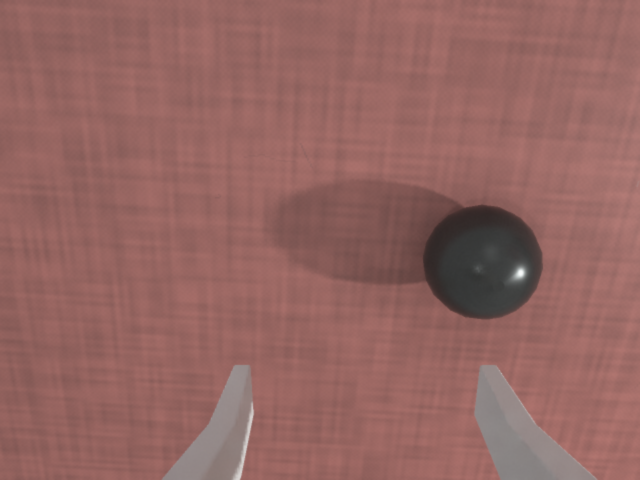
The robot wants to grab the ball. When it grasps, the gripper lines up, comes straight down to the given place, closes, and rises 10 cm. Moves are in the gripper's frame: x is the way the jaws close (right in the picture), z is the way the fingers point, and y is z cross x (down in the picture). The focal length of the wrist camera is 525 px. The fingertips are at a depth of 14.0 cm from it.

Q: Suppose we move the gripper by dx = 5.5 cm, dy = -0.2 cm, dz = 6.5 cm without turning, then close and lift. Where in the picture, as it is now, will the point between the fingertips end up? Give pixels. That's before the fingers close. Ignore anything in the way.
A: (497, 280)

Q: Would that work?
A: No.
